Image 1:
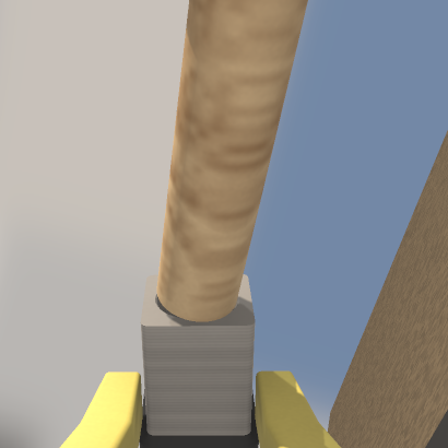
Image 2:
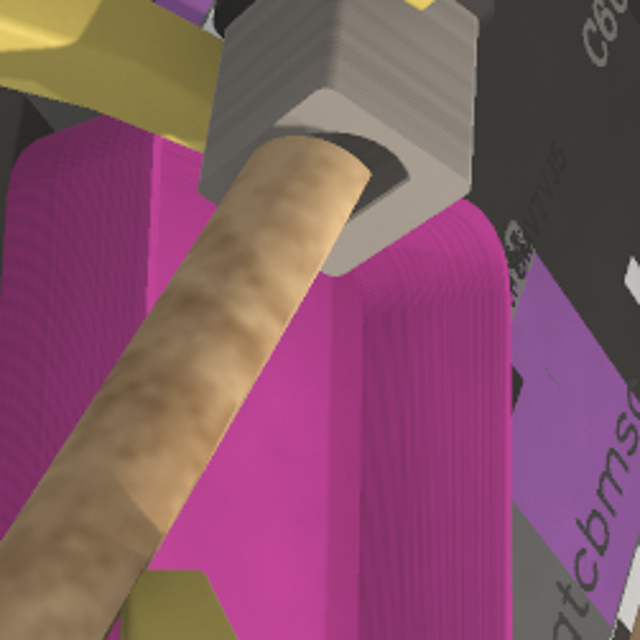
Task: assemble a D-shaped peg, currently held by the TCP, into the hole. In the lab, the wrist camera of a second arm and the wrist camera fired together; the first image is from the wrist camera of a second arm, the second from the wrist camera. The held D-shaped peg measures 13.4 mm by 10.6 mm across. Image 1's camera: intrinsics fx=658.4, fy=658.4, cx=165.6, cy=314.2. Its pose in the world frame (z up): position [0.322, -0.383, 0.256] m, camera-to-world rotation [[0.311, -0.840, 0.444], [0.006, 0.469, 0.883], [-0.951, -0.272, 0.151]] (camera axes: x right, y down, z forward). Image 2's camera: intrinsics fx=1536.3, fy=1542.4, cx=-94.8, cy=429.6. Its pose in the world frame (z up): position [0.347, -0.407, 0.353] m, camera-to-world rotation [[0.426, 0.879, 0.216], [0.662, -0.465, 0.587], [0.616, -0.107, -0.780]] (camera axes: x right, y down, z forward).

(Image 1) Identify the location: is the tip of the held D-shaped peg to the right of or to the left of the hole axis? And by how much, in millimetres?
0.0 mm
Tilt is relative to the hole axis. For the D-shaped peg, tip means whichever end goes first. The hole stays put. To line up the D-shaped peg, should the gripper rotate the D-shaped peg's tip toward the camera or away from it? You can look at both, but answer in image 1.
Rotate the tip 15.9° toward the camera.
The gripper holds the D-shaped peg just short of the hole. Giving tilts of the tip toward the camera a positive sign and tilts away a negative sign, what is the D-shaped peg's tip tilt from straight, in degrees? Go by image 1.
-15.9°
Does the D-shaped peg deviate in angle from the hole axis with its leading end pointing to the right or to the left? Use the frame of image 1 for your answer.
left
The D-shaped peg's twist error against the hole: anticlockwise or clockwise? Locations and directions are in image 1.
The twist error is anticlockwise.
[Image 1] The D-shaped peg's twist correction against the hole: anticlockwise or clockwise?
The twist correction is clockwise.
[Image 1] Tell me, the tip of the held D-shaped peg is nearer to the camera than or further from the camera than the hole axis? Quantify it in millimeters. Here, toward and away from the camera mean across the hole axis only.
nearer, 2.0 mm
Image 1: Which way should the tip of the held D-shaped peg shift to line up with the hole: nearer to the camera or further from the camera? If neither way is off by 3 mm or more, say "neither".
neither
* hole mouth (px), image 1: [197, 298]
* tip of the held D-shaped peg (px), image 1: [197, 292]
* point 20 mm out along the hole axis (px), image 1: [196, 184]
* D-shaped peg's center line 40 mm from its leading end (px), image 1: [237, 57]
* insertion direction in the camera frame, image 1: [0.03, 0.87, 0.50]
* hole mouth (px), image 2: [330, 188]
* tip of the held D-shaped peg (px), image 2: [312, 195]
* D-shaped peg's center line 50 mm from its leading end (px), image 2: [62, 609]
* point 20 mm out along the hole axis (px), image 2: [311, 357]
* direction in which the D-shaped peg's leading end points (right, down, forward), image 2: [0.51, -0.70, 0.49]
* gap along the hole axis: 2.2 mm
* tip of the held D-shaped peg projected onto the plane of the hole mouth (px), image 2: [314, 177]
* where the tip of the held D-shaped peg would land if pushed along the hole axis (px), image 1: [197, 303]
